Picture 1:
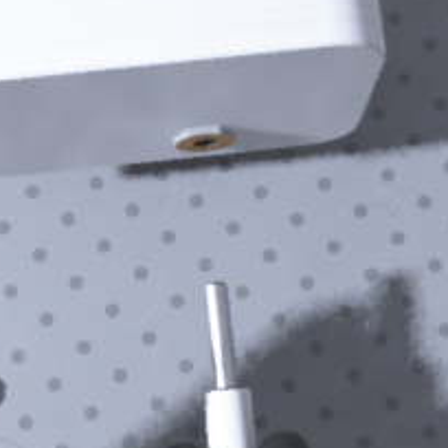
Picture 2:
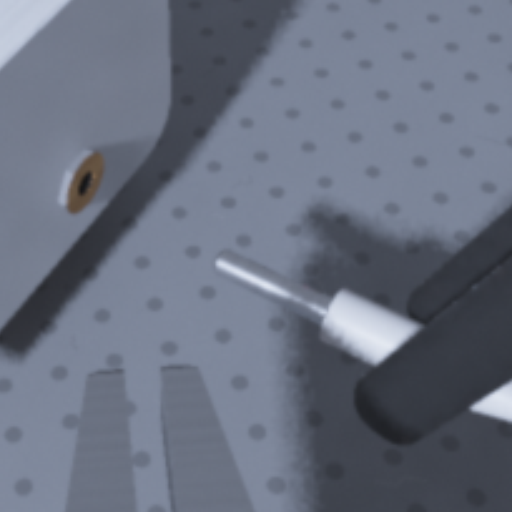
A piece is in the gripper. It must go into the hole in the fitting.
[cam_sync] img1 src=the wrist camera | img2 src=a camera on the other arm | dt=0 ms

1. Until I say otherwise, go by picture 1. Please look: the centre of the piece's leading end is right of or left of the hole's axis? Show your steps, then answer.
Tip at (215, 283), hole at (205, 142)
Gap along the axis ≈ 23.4 mm
Pushed straight in, it lands at (200, 147)
Its miss has a component of 5.4 px left
Scale that way ≈ 5.93 px/mm
Offset = 5.4 / 5.93 = 0.9 mm
=> Left
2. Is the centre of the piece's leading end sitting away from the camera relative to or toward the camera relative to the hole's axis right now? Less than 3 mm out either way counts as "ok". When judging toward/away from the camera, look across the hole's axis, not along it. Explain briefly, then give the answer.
Picture 1: tip at (215, 283), hole at (205, 142)
Picture 2: tip at (218, 260), hole at (85, 183)
Let g be the gap along the axis, d the offset away from picture 1's camera, and s the offset to the right in picture 1
s ≈ -0.9 mm
In picture 1 it looks 22.9 mm out along the axis: 0.96 g + 0.29 d = 22.9
In picture 2 it looks 1.9 mm across the axis (down is positive): 0.57 d - 0.82 s = 1.9
Solving: g = 23.2 mm, d = 2.0 mm
=> ok
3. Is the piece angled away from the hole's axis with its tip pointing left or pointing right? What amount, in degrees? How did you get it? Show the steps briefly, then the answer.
Tip at (215, 283)
20 mm back along its center line: (228, 403)
If it were straight, that would be at (228, 403)
The difference has a component of 0.0 px right
At about 6.09 px/mm, that's 0.0 / 6.09 = 0.0 mm
Its rear end leans asin(0.0 / 20) = 0° that way
=> 0°
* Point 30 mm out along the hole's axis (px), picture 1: (224, 320)
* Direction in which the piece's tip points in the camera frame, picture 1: [-0.11, -0.99, 0.12]
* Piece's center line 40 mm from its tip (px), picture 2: (488, 387)
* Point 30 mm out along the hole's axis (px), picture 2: (262, 266)
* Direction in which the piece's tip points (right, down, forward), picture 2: [-0.83, -0.37, 0.42]
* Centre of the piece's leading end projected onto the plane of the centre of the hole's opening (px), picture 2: (83, 196)
